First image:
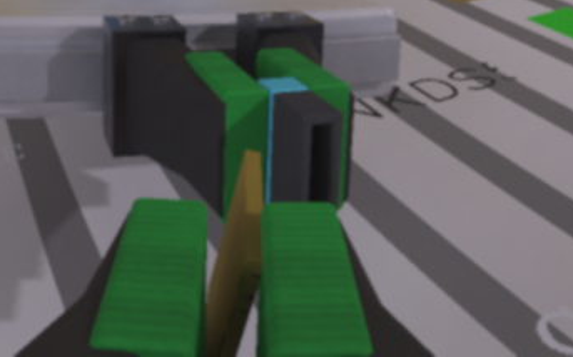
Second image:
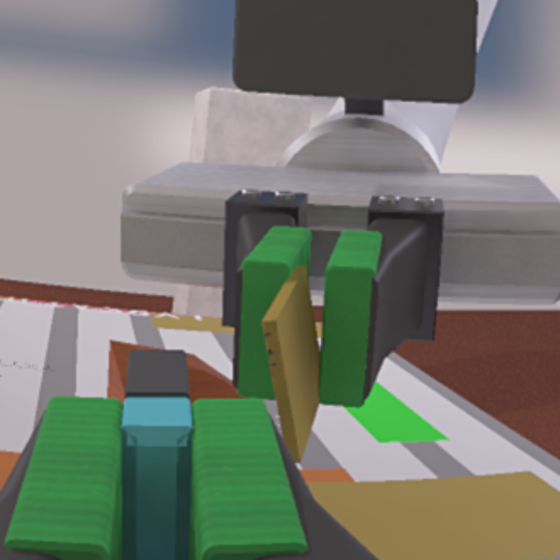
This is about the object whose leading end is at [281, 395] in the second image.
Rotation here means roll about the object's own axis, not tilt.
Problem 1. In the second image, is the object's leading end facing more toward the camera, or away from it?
toward

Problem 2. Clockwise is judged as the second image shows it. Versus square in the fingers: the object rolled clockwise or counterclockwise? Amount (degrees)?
counterclockwise, 12°
